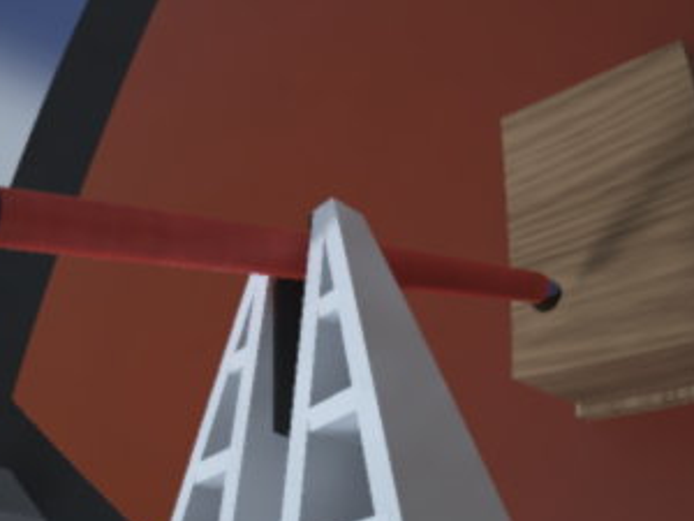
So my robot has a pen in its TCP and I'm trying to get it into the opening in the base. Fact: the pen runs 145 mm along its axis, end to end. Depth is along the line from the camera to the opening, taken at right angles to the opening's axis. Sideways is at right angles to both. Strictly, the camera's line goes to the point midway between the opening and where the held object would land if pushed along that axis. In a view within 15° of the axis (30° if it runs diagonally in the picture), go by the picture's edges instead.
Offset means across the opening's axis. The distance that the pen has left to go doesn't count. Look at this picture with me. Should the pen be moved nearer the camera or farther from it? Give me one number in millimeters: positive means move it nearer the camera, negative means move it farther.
-6.4 mm
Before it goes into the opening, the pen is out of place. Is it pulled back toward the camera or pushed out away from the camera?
Pulled back
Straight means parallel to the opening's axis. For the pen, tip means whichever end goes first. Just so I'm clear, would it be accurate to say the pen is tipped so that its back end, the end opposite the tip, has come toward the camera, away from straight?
Yes
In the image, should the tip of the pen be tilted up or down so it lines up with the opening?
down
